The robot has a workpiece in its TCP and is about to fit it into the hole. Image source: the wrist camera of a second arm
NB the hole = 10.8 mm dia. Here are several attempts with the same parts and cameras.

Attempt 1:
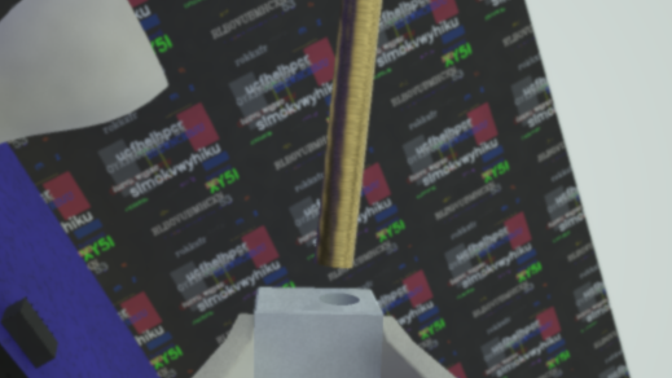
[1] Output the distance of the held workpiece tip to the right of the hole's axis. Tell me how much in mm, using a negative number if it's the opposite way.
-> -2
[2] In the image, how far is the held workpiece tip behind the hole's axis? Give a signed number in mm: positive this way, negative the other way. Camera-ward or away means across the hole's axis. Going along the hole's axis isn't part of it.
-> 2
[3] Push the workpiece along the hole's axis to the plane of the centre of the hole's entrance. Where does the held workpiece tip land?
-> (332, 296)

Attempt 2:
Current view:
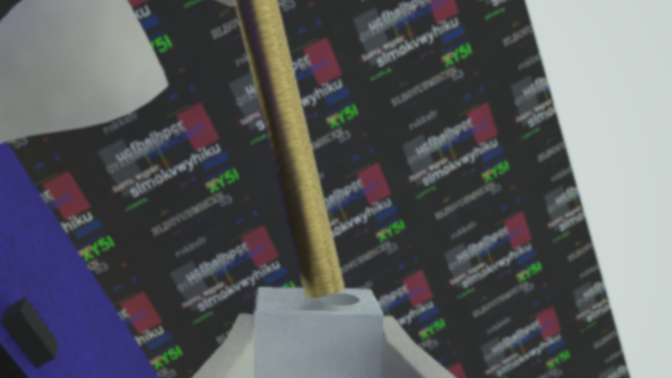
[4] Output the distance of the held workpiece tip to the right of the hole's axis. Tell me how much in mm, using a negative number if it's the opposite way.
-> -4
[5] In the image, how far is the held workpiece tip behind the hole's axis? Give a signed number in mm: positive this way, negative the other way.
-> -5
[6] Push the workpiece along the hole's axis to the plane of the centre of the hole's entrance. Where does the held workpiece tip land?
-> (324, 304)

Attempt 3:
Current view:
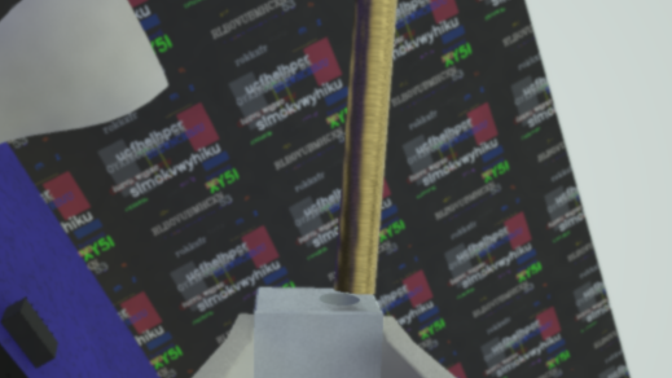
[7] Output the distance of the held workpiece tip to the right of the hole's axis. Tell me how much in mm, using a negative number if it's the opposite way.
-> 4
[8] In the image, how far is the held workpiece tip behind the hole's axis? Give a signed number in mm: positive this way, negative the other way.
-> -7
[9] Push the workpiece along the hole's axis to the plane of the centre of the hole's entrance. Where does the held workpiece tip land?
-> (353, 308)

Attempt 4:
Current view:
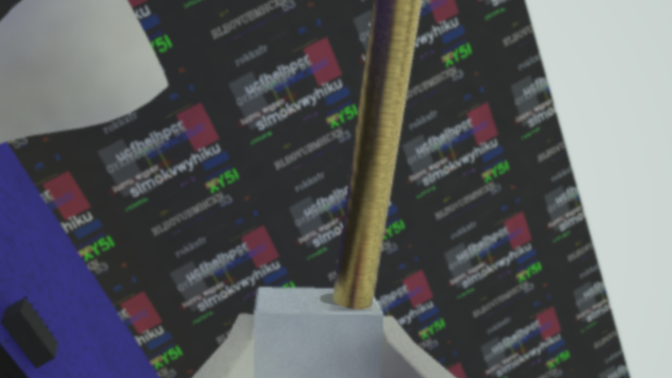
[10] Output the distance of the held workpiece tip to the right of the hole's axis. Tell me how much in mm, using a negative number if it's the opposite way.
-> 3
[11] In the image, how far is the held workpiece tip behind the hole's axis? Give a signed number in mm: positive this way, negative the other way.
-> -4
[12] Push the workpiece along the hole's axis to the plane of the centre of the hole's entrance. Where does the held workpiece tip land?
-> (352, 303)

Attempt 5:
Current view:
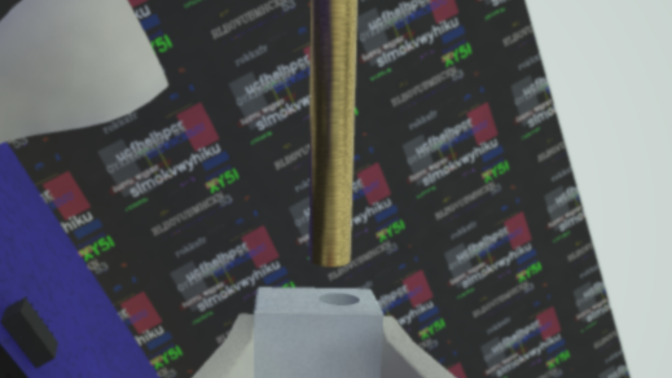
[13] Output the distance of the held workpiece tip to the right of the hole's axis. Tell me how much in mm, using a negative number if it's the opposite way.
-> -3
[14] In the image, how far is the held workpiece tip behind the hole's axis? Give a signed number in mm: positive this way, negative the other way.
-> -7
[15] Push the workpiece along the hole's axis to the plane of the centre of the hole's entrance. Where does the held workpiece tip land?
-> (328, 307)

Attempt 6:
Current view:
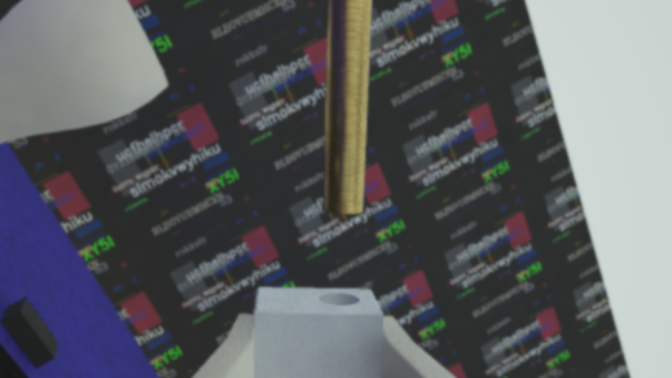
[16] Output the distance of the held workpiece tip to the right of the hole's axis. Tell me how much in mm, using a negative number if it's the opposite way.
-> 0
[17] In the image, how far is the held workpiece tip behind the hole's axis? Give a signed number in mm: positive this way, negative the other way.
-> 0
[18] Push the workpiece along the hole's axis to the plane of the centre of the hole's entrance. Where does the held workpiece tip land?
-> (339, 298)

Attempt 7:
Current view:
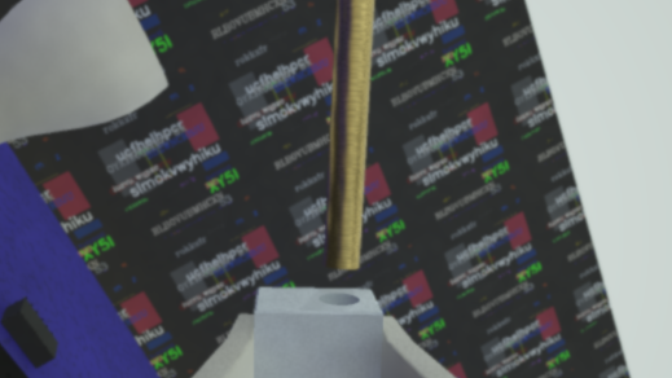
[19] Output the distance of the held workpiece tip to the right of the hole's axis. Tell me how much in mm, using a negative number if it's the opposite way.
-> 0
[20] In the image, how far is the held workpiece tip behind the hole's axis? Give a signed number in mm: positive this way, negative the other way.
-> 13
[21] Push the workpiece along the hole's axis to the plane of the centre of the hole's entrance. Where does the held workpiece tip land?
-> (340, 284)

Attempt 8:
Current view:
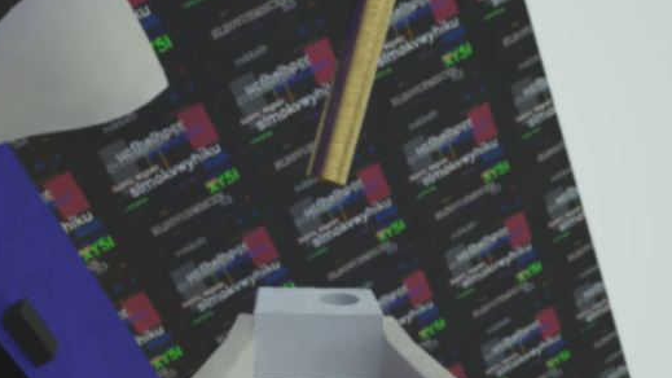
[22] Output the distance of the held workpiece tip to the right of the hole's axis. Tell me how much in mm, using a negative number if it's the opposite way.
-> -5
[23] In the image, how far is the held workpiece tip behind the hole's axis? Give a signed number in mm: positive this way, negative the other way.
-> 0
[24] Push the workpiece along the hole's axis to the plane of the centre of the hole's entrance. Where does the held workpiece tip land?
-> (321, 297)
